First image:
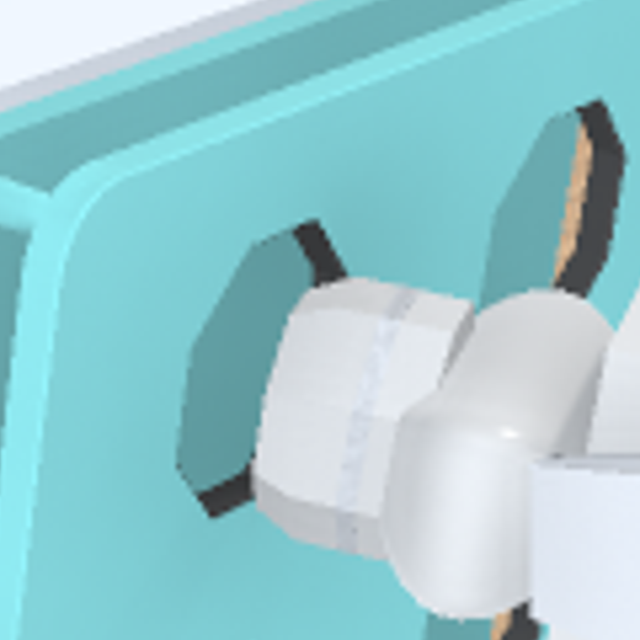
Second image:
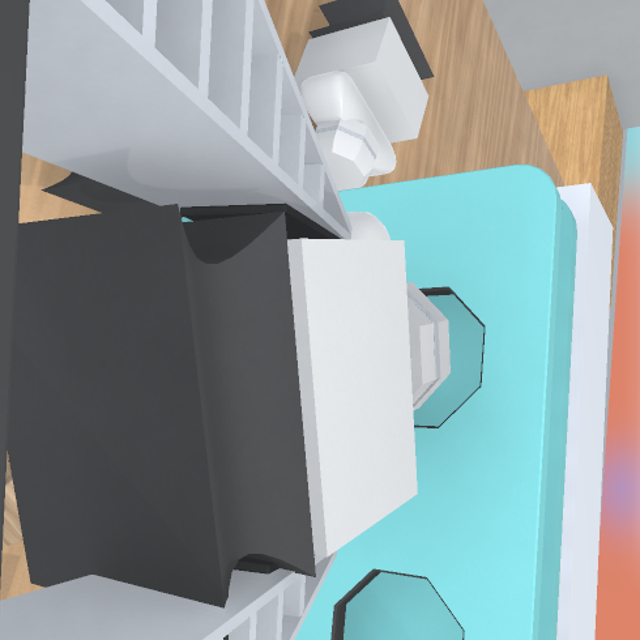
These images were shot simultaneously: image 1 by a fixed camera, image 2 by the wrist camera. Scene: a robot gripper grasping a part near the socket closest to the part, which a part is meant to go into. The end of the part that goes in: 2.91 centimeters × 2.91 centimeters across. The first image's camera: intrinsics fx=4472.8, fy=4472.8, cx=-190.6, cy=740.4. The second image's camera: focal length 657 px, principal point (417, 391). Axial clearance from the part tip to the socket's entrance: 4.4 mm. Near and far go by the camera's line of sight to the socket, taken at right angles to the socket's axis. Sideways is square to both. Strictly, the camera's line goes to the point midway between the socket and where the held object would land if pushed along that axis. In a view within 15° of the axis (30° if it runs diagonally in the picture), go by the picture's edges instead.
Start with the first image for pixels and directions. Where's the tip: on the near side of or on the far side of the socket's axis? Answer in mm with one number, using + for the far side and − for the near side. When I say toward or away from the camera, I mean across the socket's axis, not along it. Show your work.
The first image: tip at (282, 398), socket at (264, 369)
The second image: tip at (403, 343), socket at (417, 356)
Let g be the gap along the axis, d the offset away from the first image's camera, and s the offset downward in the first image
s ≈ 2.5 mm
In the first image it looks 3.2 mm out along the axis: 0.89 g + 0.46 d = 3.2
In the second image it looks -1.7 mm across the axis (down is positive): 1.0 d - 0.05 s = -1.7
Solving: g = 4.4 mm, d = -1.6 mm
Answer: -1.6

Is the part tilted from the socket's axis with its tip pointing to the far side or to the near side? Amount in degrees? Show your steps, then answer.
If it were straight, the part would be seen about 63° from end-on
It's seen about 81° from end-on
Its rear end leans 81 - 63 = 18° to the far side, so its tip points to the near side
Answer: near side, 18°

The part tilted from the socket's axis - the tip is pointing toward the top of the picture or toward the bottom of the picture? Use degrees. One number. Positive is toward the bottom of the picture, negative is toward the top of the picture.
7

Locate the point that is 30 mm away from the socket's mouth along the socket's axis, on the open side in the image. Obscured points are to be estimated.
(484, 448)

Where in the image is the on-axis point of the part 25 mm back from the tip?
(491, 445)

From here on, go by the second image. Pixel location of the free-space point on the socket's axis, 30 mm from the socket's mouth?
(351, 328)

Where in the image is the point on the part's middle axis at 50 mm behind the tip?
(265, 379)

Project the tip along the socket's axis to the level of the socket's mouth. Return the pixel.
(412, 347)

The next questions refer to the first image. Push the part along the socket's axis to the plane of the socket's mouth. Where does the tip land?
(250, 387)

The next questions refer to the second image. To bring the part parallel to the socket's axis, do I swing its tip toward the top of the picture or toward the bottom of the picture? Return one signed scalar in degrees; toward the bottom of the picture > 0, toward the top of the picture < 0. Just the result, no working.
19

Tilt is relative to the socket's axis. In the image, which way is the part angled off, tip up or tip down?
Tip up
